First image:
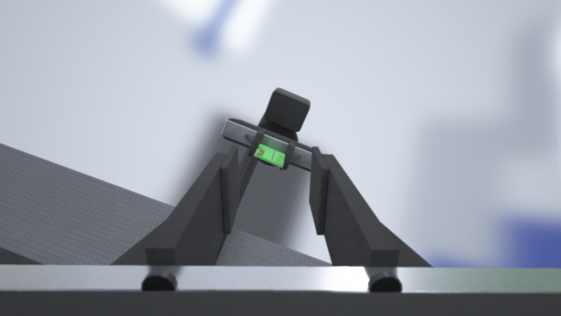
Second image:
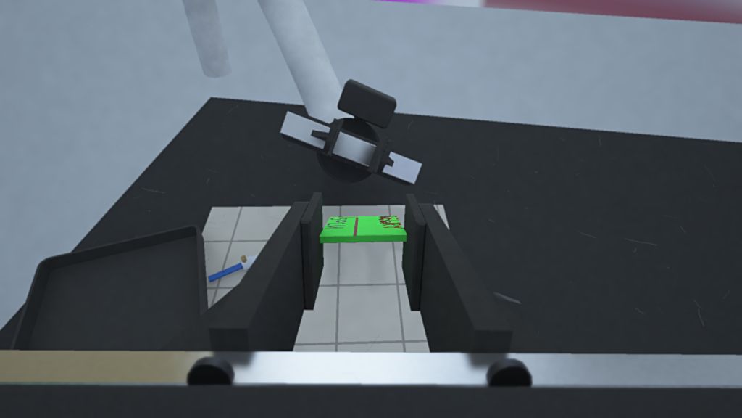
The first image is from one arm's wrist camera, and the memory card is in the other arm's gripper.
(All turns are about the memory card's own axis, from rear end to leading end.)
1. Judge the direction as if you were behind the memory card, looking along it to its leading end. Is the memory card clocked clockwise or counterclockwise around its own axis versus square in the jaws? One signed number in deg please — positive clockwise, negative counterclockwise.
-1.9
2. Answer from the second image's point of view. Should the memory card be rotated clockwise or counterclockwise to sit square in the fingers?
clockwise
